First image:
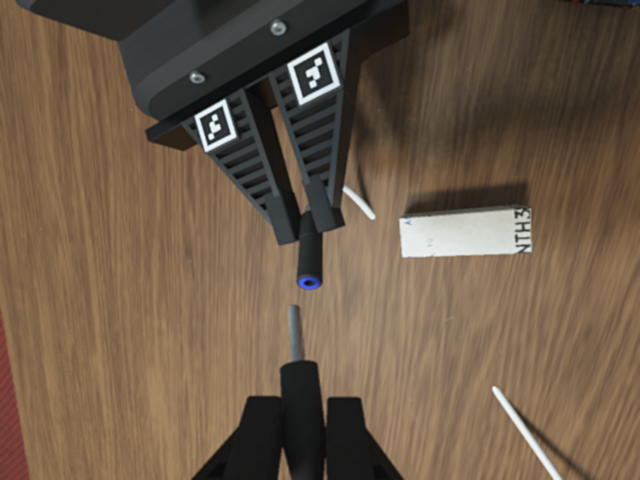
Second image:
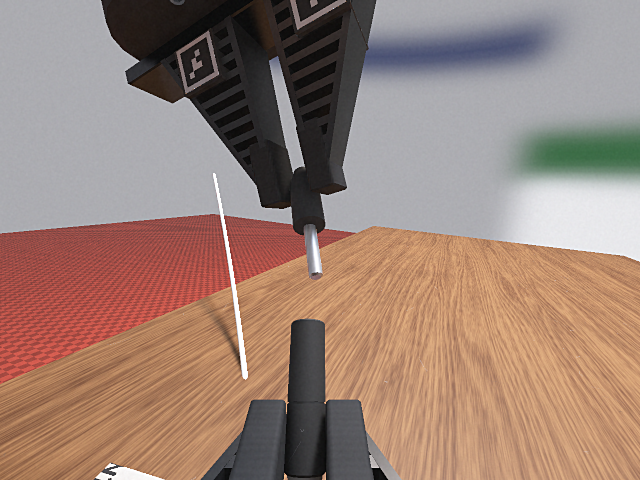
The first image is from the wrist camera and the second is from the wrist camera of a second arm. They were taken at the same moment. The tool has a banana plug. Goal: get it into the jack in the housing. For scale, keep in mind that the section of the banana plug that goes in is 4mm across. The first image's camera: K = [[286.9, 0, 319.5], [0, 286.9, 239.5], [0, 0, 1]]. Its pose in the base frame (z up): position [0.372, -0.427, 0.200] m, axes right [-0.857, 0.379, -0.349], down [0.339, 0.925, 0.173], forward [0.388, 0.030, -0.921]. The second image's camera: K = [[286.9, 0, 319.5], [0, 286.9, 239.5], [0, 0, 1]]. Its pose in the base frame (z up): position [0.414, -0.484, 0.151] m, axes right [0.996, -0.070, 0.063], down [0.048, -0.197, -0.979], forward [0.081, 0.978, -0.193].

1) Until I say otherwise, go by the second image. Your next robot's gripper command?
Swing the banana plug's tail end 7.0° right and 3.9° closer to the camera, pivoting on its tip. Move the banana plug 2.0 mm left and 5.4 mm farther from the camera. Then guide it straight in.
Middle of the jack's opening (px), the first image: (309, 283)
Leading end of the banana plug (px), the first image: (294, 306)
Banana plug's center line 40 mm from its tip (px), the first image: (307, 472)
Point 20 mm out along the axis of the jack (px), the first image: (307, 340)
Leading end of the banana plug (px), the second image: (316, 277)
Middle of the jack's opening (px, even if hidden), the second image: (308, 322)
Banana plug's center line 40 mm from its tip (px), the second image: (303, 177)
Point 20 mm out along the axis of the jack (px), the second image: (309, 257)
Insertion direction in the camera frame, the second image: [0.00, 0.86, -0.51]
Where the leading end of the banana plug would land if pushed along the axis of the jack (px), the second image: (315, 317)
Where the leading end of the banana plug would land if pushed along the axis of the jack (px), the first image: (296, 276)

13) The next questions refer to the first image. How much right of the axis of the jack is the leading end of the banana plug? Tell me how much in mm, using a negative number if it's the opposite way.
-4.6

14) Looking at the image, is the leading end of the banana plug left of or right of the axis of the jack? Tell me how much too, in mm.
Left, 4.6 mm
